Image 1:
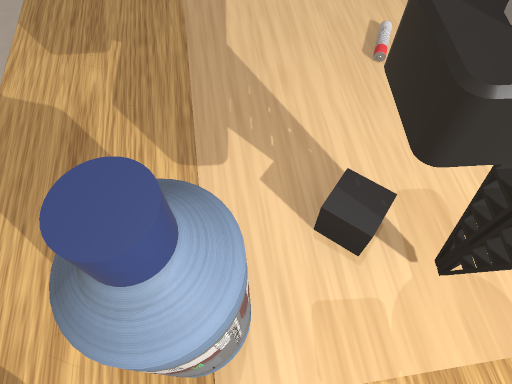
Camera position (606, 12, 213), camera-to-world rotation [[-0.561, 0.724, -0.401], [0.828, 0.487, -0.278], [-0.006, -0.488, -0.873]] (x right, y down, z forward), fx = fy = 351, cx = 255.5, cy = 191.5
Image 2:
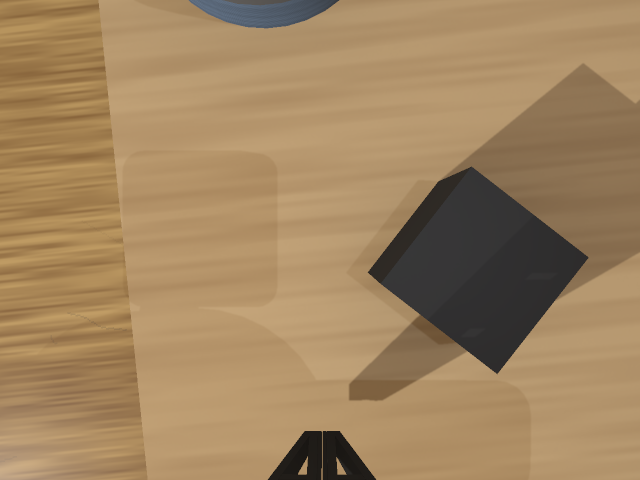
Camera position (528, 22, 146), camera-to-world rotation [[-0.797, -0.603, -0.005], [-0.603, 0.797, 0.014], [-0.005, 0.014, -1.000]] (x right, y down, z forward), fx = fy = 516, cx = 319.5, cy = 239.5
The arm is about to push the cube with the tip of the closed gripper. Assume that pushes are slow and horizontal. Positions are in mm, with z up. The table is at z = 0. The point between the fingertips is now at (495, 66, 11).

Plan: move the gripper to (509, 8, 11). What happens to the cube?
It slides, and turns clockwise by about 40° (seen from above).
